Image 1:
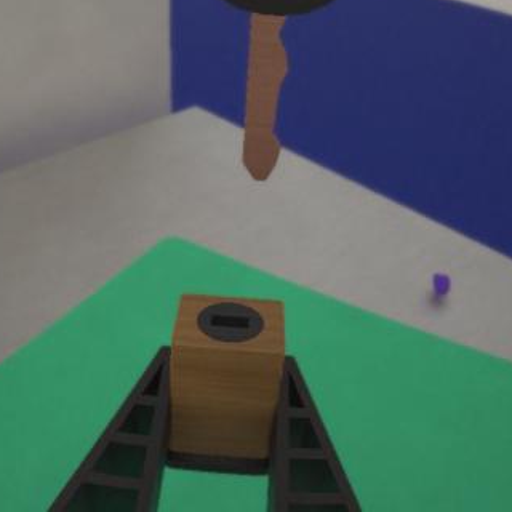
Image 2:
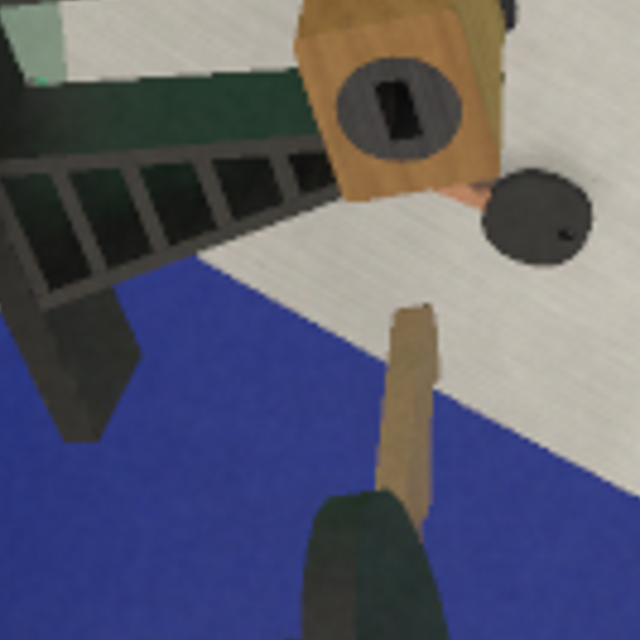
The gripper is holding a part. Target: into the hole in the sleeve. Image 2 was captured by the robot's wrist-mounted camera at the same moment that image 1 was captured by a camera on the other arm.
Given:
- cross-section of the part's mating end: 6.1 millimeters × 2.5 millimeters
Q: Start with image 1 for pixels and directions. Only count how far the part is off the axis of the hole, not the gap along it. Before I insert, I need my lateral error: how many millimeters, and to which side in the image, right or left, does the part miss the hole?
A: 3 mm, right

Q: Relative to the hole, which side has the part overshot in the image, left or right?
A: Right

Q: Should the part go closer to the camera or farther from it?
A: Closer

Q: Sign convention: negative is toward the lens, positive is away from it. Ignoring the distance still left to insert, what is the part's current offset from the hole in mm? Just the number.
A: 3
